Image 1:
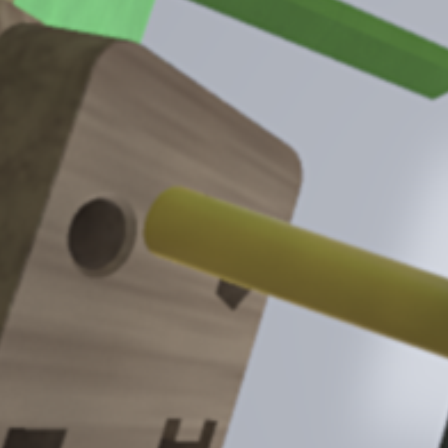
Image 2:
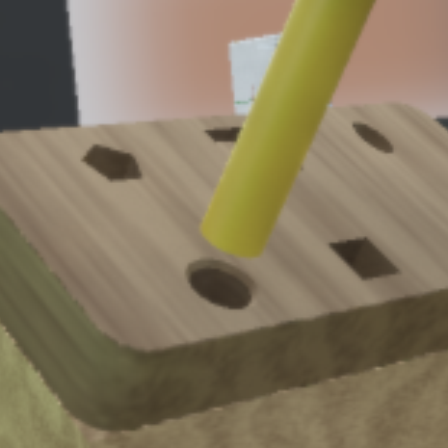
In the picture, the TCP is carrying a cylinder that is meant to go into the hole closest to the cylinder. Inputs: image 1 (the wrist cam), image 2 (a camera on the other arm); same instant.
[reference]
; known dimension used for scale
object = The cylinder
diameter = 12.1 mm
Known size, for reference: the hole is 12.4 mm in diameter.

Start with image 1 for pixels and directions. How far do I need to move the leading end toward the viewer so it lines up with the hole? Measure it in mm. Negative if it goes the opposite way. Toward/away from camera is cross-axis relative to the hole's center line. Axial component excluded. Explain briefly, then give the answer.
Image 1: leading end at (170, 221), hole at (104, 235)
Image 2: leading end at (231, 239), hole at (222, 283)
Let g be the gap along the axis, d the offset away from image 1's camera, and s the offset downward in image 1
s ≈ -4.7 mm
In image 1 it looks 8.5 mm out along the axis: 0.75 g + 0.66 d + 0.01 s = 8.5
In image 2 it looks -1.7 mm across the axis (right is positive): -0.83 d + 0.56 s = -1.7
Solving: g = 12.4 mm, d = -1.1 mm
Answer: -1.1
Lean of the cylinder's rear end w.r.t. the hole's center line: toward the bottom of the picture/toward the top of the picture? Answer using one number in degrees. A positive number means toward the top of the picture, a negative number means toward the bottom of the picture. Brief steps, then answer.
Leading end at (170, 221)
30 mm back along its center line: (334, 278)
If it were straight, that would be at (334, 258)
The difference has a component of 19.5 px toward the bottom of the picture
At about 6.32 px/mm, that's 19.5 / 6.32 = 3.1 mm
Its rear end leans asin(3.1 / 30) = 6° that way, so its leading end points toward the top of the picture
Answer: -6
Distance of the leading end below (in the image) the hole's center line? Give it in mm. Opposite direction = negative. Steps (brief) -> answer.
Leading end at (170, 221), hole at (104, 235)
Gap along the axis ≈ 12.5 mm
Pushed straight in, it lands at (105, 206)
Its miss has a component of 28.3 px toward the top of the picture
Scale that way ≈ 5.97 px/mm
Offset = 28.3 / 5.97 = 4.7 mm
Answer: -4.7
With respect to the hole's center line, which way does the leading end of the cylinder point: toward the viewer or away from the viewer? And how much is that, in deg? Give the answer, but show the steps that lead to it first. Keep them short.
If it were straight, the cylinder would be seen about 52° from end-on
It's seen about 56° from end-on
Its rear end leans 56 - 52 = 4° away from the viewer, so its leading end points toward the viewer
Answer: Toward, 4°
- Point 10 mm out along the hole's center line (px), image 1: (155, 247)
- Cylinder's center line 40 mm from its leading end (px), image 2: (318, 39)
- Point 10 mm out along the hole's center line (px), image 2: (240, 241)
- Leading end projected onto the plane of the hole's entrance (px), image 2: (208, 292)
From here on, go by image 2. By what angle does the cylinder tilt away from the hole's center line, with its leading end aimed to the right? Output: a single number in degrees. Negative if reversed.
0
